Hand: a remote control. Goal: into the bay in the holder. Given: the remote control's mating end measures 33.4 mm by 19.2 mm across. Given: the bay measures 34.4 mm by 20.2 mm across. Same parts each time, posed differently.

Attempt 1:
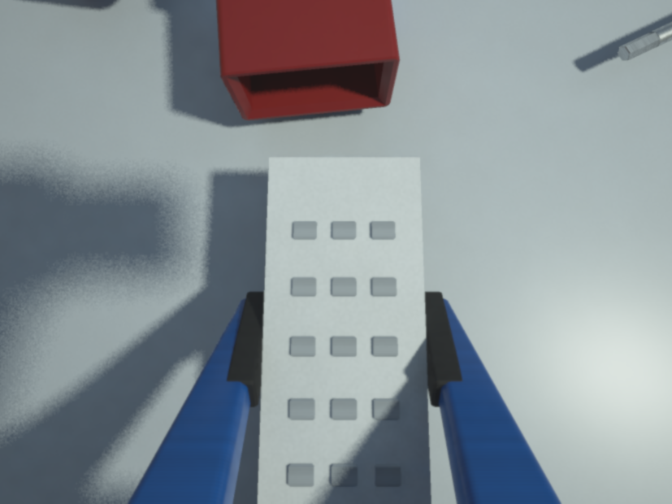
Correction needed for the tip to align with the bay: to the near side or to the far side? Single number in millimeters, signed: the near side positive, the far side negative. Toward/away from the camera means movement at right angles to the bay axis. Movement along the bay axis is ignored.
-0.1
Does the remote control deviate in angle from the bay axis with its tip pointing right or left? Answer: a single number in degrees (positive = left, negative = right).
-6
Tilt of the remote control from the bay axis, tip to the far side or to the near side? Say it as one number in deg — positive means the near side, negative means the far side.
0
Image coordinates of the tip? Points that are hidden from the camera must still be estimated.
(344, 167)

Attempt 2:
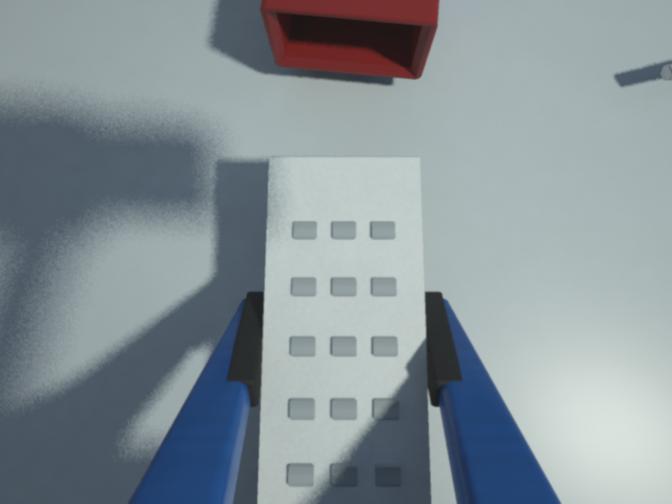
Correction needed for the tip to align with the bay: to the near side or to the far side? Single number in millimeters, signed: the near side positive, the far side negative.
1.5
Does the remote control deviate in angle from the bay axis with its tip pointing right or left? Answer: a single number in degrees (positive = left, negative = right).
6
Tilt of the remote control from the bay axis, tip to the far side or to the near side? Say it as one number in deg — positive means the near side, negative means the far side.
0
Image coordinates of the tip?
(344, 167)

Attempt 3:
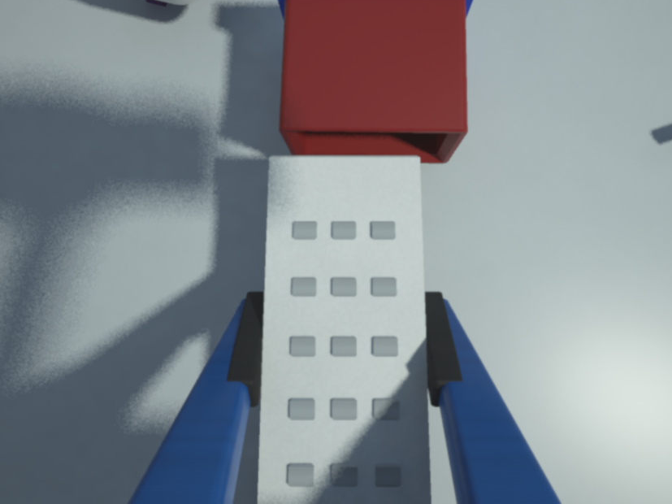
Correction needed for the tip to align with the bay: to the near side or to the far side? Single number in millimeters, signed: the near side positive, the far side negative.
1.3
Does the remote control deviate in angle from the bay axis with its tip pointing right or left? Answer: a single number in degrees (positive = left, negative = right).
2
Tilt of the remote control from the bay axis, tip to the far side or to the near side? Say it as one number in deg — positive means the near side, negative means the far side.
-2
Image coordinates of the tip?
(344, 167)

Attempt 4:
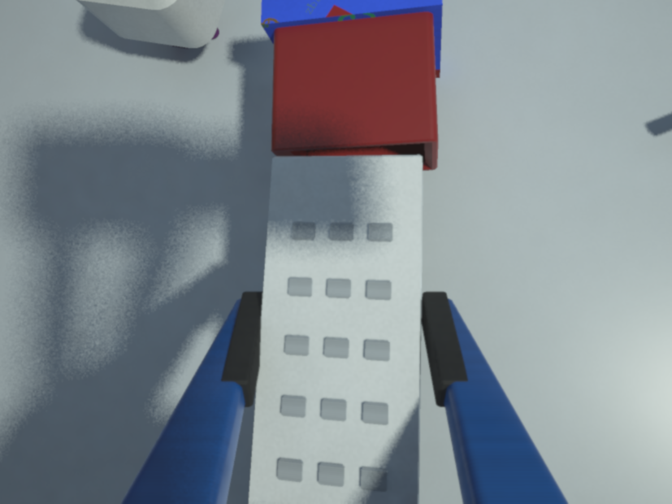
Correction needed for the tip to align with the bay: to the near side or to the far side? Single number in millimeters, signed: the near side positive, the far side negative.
-11.4
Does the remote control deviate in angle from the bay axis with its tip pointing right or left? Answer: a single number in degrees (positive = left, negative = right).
-3
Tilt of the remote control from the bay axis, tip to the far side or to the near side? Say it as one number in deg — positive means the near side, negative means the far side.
0
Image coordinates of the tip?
(352, 166)

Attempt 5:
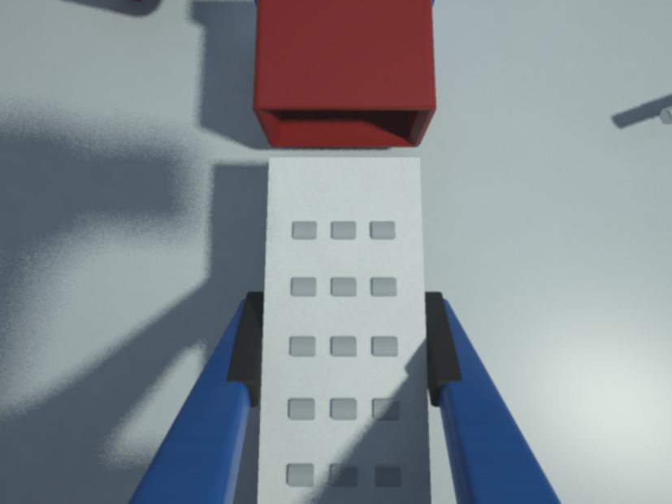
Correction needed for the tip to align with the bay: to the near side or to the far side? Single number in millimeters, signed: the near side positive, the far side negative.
0.0
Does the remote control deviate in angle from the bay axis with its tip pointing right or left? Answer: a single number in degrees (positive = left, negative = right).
0
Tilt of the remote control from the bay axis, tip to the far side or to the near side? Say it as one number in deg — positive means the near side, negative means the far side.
0
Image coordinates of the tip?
(344, 167)
